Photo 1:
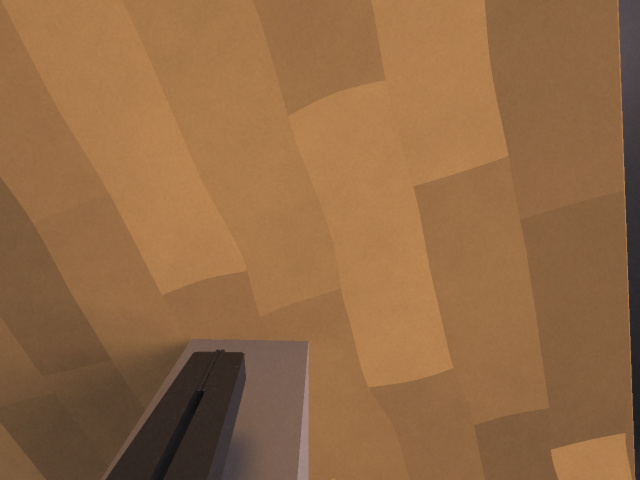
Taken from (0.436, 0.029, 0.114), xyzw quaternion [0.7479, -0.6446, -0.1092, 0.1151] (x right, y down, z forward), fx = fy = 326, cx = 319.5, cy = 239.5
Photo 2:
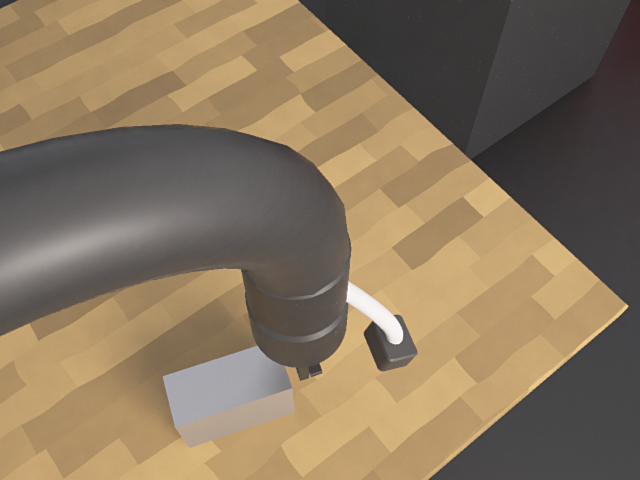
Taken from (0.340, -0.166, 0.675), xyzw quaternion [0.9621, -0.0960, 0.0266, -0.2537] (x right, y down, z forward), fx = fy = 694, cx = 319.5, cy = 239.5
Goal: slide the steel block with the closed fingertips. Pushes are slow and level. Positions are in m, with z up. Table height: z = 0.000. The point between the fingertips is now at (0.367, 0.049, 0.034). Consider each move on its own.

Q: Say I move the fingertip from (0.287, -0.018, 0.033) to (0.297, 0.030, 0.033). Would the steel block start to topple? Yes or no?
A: No

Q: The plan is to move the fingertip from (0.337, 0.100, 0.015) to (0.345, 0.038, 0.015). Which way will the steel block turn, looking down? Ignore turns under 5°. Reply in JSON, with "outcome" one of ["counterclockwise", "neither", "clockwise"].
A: {"outcome": "clockwise"}

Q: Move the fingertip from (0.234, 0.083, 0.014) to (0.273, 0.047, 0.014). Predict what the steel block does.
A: It slides, and turns counterclockwise by about 20° (seen from above).

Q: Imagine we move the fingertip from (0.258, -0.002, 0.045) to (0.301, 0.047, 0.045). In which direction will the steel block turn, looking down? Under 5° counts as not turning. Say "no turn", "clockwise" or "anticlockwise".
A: clockwise

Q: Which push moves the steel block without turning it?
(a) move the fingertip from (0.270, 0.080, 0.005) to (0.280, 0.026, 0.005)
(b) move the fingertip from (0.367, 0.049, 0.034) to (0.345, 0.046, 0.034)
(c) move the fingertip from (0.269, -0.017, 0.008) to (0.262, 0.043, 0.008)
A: (b)

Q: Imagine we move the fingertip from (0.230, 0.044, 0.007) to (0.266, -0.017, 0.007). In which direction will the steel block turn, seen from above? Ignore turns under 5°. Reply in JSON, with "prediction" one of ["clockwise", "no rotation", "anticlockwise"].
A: {"prediction": "anticlockwise"}

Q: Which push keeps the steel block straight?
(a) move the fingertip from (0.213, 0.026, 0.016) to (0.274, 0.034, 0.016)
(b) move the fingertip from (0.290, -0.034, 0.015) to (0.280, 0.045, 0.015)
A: (a)
